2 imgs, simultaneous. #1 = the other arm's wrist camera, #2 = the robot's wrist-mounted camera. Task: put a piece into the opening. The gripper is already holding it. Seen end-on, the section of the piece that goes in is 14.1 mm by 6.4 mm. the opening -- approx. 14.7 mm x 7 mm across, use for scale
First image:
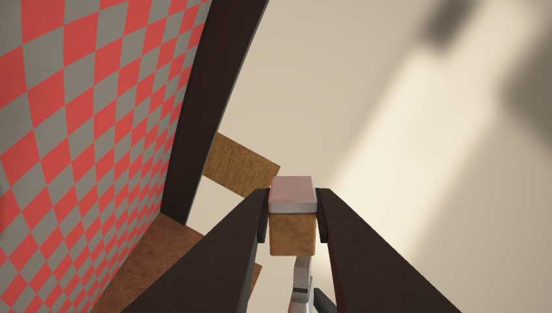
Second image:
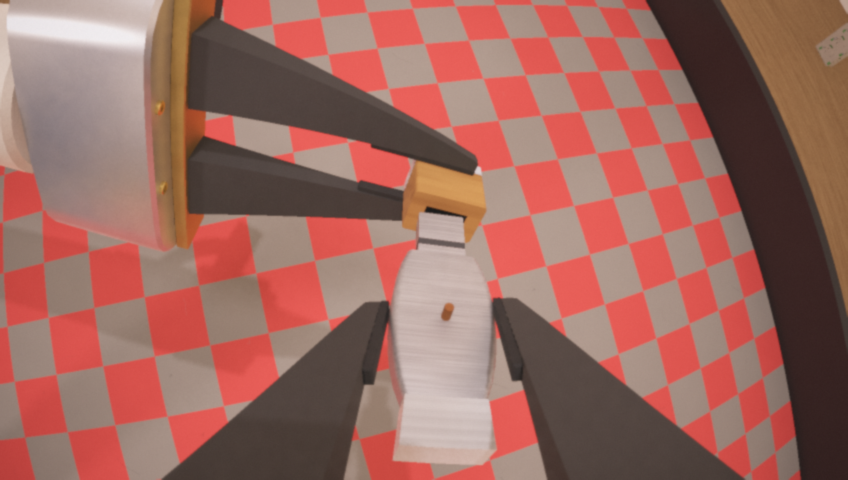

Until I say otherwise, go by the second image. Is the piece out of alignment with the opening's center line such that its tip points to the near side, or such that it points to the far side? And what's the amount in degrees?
1° to the near side

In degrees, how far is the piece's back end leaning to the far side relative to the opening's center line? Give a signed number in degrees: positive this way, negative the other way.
+1

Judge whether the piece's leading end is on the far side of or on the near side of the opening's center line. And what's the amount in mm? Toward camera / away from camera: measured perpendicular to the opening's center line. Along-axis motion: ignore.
5.6 mm to the near side

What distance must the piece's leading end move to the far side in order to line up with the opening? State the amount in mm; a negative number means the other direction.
+5.6

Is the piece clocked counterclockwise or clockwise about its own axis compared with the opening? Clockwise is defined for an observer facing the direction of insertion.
Counterclockwise

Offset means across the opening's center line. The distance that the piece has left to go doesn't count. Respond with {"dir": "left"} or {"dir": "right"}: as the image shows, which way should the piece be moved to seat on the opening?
{"dir": "right"}

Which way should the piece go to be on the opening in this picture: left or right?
right

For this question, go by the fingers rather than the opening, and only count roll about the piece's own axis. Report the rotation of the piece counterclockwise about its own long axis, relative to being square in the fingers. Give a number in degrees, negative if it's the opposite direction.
-12
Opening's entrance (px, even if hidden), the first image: (292, 238)
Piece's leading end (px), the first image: (303, 257)
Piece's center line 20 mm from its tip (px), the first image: (301, 292)
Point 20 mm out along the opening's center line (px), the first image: (292, 275)
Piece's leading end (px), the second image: (439, 221)
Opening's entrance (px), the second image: (443, 218)
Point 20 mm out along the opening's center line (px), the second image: (445, 261)
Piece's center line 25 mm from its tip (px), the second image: (440, 282)
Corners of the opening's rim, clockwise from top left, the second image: (426, 205), (467, 216), (460, 230), (420, 220)
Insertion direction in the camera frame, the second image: [0.00, -0.71, 0.70]
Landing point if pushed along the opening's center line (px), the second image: (438, 206)
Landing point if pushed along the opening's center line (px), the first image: (303, 243)

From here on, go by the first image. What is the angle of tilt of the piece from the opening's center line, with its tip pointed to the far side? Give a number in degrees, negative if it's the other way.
0
